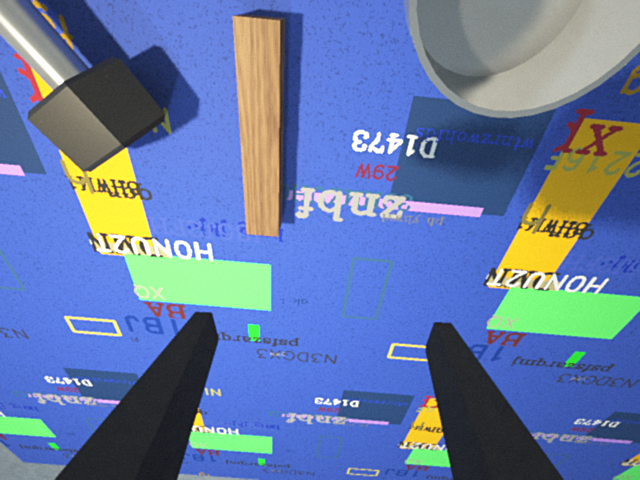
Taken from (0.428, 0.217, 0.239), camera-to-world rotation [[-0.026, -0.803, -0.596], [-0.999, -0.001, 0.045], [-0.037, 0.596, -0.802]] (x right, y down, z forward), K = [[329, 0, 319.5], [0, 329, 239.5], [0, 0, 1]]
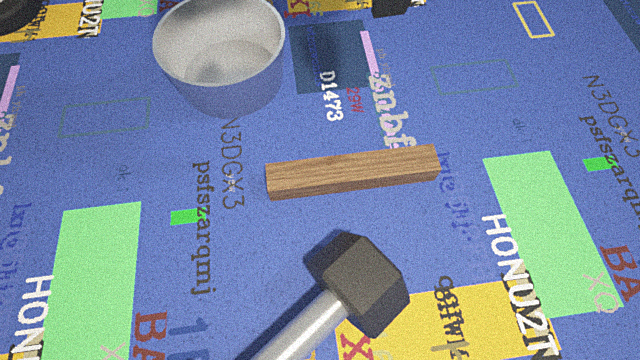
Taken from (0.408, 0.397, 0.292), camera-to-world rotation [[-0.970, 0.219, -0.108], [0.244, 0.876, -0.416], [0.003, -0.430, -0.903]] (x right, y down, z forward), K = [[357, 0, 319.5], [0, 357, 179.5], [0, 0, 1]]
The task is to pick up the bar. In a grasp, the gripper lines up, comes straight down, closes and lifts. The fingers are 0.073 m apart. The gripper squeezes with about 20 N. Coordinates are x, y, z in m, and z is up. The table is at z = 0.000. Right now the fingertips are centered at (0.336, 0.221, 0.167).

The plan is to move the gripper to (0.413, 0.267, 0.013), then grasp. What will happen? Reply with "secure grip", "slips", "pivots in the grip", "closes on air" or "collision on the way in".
secure grip

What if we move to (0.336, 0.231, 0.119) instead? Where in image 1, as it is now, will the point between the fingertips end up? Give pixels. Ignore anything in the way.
(304, 243)

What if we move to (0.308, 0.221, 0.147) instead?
(324, 333)

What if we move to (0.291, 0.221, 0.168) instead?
(324, 400)

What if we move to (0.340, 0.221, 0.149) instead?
(323, 284)

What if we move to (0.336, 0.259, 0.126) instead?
(239, 253)

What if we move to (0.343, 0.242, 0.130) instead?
(274, 246)

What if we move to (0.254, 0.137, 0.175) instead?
(508, 461)
